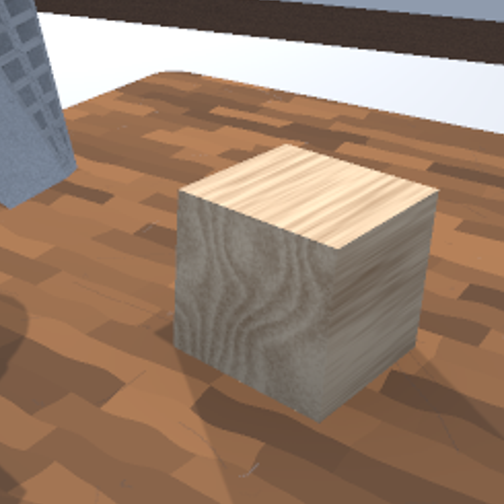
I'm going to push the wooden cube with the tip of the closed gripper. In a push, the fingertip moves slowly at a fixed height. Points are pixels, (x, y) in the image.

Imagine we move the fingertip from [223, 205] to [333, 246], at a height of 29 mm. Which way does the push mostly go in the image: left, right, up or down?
right

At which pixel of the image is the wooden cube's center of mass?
[301, 270]

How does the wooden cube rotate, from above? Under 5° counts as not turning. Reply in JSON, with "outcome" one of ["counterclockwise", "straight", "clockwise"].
{"outcome": "clockwise"}
